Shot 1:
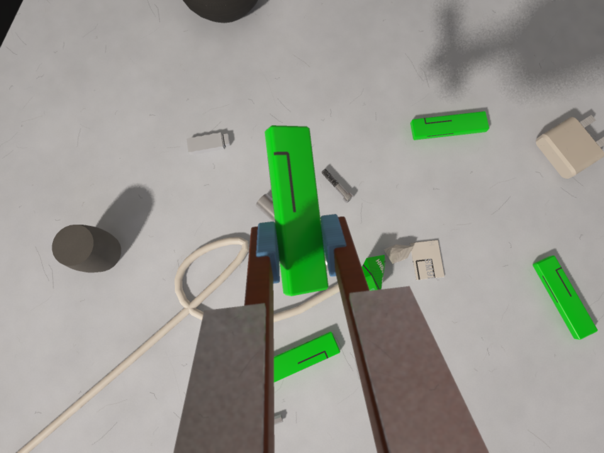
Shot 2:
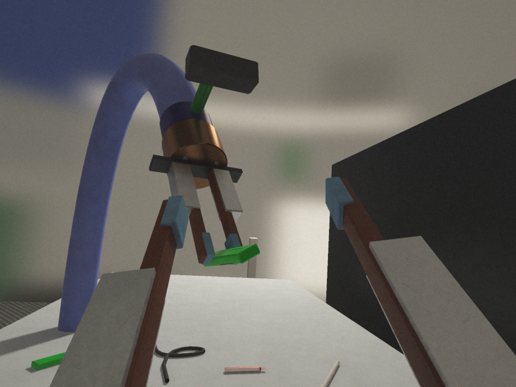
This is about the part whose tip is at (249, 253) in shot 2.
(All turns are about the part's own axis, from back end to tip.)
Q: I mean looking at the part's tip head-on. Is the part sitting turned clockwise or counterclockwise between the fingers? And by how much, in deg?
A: 26 degrees counterclockwise

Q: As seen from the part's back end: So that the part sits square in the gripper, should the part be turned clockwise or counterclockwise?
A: Counterclockwise

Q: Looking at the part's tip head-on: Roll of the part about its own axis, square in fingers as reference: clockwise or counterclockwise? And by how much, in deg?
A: 26 degrees counterclockwise

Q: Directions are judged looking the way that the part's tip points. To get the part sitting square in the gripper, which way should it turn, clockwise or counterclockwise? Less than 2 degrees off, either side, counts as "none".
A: Counterclockwise
